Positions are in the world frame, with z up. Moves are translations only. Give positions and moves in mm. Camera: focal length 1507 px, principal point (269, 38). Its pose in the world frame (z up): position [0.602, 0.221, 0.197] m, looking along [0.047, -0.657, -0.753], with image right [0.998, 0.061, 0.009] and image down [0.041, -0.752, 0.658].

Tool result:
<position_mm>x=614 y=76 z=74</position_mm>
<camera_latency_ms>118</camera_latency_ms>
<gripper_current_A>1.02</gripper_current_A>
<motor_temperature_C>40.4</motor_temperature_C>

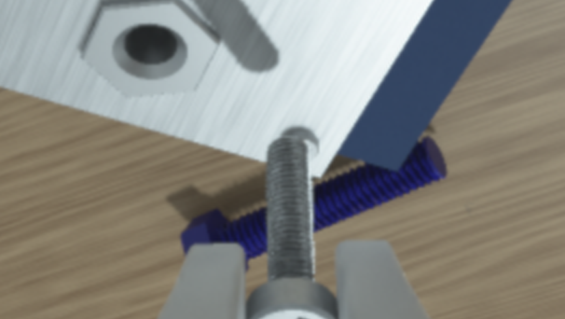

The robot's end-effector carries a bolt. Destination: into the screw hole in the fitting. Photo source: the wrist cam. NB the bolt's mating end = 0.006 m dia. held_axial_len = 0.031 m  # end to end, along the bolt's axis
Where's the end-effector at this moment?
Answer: x=614 y=76 z=74
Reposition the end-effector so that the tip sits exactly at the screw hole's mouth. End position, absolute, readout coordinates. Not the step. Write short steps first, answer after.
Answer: Now at x=614 y=76 z=74
Move by x=-19 y=9 z=-9
x: 614 - 19 = 595
y: 76 + 9 = 85
z: 74 - 9 = 65
Final answer: x=595 y=85 z=65
